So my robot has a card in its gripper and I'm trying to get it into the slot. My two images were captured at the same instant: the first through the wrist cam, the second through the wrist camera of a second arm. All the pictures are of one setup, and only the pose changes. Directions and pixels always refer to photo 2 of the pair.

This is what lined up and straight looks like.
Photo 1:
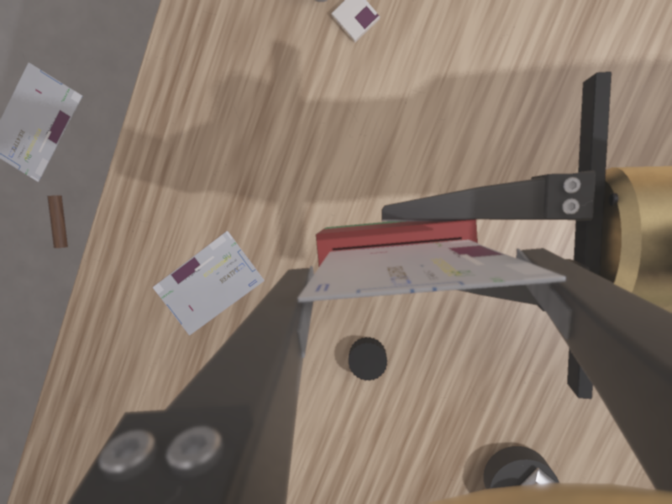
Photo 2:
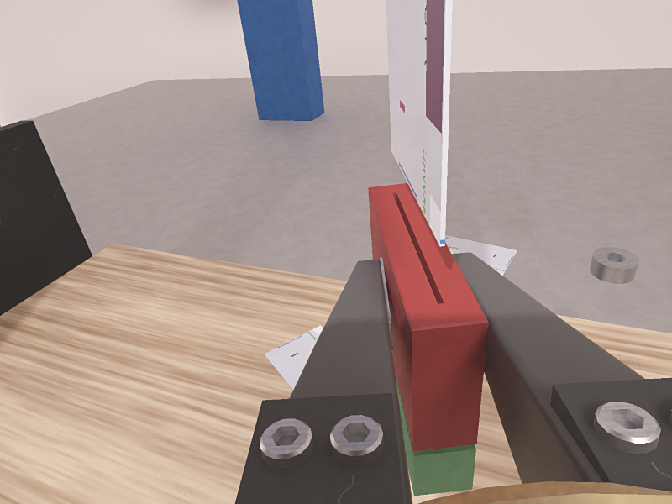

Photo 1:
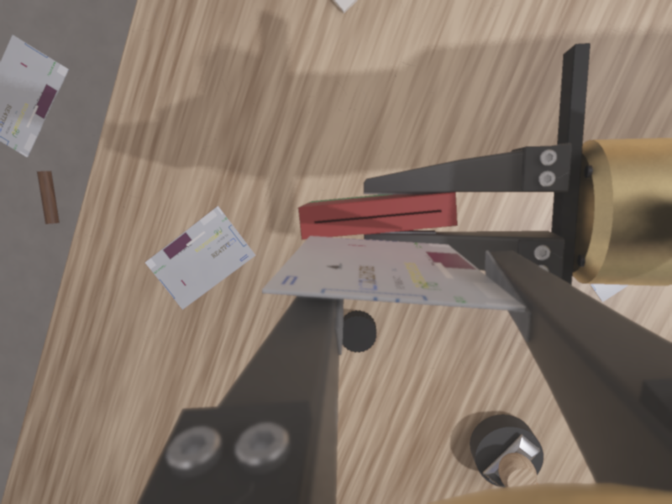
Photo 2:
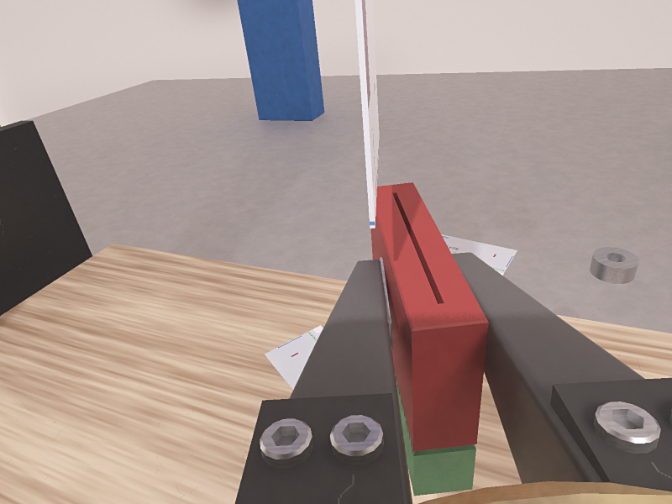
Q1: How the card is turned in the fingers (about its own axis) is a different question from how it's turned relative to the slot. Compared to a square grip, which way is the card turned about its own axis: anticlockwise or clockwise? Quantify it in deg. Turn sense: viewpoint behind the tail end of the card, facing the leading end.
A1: clockwise, 8.8°
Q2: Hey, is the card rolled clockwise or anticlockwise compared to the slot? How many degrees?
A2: clockwise, 8.8°
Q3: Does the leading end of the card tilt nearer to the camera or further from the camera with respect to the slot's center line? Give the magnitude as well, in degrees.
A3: 0.0°
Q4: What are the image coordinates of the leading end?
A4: [375, 172]
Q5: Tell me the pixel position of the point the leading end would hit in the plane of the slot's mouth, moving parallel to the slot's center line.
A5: [379, 238]

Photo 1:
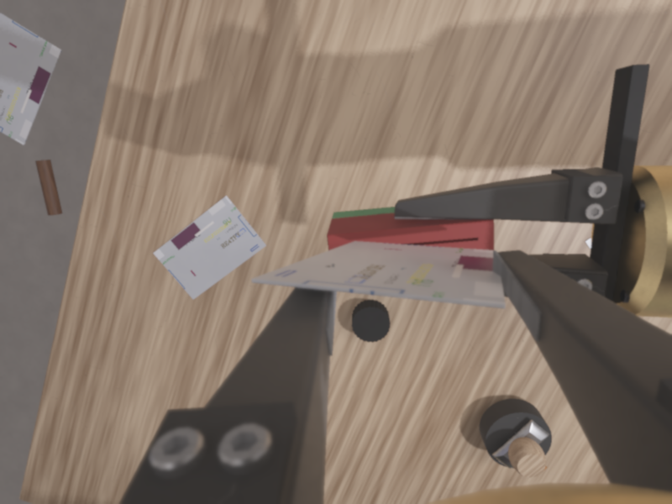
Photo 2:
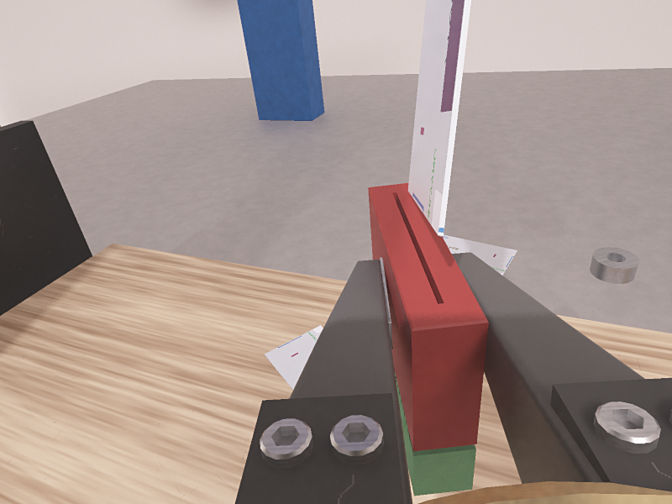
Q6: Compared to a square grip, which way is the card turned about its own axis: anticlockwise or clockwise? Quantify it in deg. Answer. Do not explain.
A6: clockwise, 7.4°
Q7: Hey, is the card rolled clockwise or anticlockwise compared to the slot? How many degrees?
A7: clockwise, 6.2°
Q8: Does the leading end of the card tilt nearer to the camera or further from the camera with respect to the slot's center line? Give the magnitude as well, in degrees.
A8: nearer, 16.2°
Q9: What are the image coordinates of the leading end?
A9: [421, 208]
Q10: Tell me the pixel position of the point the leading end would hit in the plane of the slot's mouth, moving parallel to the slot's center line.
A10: [421, 243]
